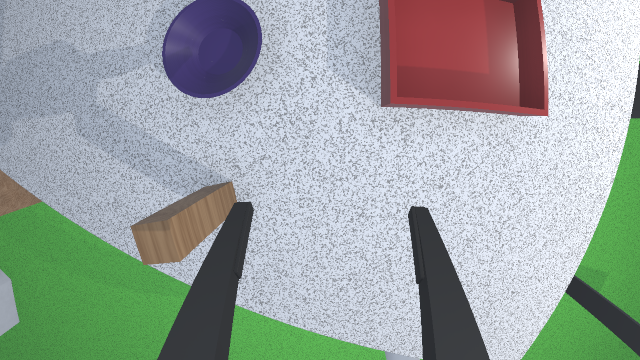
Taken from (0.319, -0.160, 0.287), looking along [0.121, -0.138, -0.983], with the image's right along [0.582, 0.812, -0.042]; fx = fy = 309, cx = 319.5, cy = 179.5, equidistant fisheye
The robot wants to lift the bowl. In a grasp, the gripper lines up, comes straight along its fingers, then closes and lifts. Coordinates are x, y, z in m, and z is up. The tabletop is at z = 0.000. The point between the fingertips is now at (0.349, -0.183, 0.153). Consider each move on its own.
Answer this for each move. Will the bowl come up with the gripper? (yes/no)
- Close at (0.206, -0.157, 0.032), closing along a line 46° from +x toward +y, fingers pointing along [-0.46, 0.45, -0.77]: no
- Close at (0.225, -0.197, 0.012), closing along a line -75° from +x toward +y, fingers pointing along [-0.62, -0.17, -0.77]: no
